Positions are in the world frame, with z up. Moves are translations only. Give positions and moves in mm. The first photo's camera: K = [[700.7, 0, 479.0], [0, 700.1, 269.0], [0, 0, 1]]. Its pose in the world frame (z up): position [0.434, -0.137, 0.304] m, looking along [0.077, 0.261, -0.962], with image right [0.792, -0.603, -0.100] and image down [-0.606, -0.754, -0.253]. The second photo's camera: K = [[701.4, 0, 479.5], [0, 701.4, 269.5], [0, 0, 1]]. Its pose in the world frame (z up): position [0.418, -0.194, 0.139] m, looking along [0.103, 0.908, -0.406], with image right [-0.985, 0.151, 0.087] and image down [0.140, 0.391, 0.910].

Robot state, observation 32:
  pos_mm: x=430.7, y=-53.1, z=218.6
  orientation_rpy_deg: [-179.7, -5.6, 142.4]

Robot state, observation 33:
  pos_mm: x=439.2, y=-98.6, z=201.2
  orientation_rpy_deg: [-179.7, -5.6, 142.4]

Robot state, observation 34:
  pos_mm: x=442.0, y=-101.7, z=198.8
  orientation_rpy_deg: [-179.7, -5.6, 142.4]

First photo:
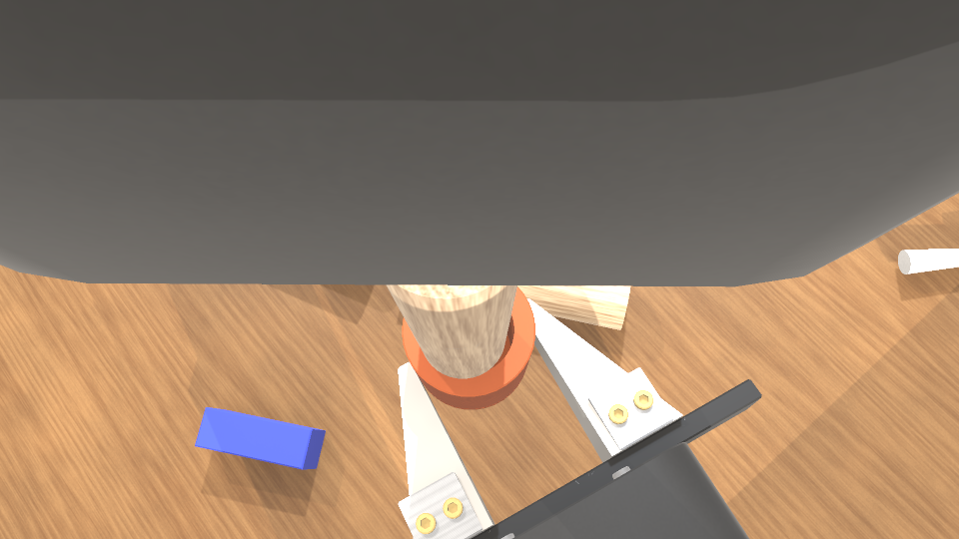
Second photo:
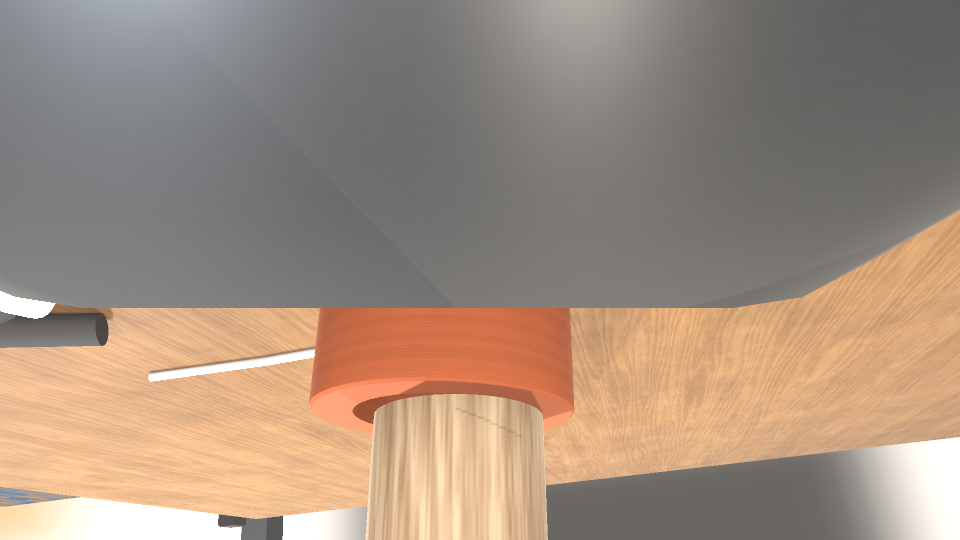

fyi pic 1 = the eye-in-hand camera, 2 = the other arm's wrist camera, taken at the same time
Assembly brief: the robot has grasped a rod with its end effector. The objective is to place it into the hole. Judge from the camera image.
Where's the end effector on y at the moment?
-101.7

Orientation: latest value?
[-179.7, -5.6, 142.4]

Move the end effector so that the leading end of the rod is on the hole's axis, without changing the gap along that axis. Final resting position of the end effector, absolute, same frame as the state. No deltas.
x=444.4, y=-101.0, z=198.6

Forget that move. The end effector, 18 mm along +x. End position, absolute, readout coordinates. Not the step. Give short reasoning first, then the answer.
Now at x=442.0, y=-101.7, z=198.8
Move by x=18.0, y=0.0, z=0.0
x: 442.0 + 18.0 = 460.0
y: -101.7 + 0.0 = -101.7
z: 198.8 + 0.0 = 198.8
Final answer: x=460.0, y=-101.7, z=198.8
